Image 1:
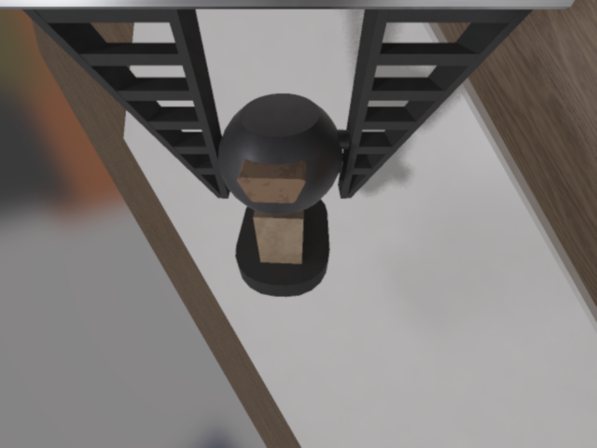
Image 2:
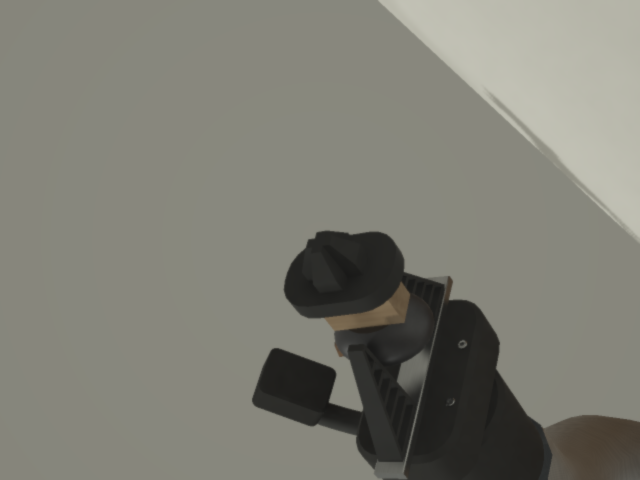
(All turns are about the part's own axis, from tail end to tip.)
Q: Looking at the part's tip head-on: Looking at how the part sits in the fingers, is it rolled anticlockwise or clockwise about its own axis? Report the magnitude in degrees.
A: Anticlockwise, 3°
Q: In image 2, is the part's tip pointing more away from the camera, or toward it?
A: Toward
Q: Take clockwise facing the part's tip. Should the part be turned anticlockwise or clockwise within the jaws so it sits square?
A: Clockwise
